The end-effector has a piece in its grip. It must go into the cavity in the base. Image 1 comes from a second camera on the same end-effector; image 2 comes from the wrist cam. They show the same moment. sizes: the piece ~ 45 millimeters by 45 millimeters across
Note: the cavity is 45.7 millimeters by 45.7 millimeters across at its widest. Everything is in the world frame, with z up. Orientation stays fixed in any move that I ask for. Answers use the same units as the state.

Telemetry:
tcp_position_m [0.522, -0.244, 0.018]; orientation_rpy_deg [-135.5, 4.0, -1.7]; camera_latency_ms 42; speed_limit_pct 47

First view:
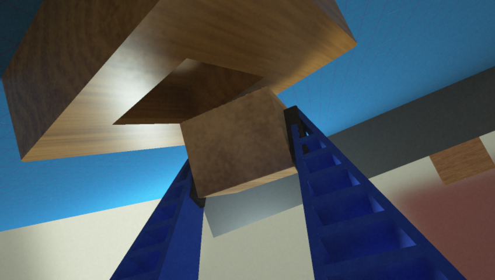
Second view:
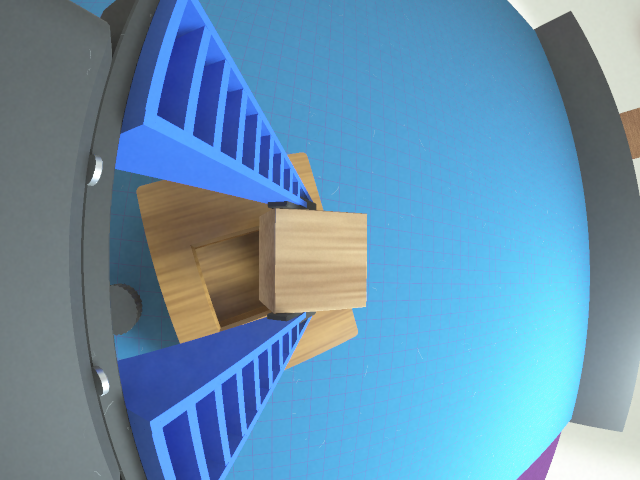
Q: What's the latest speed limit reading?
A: 47%
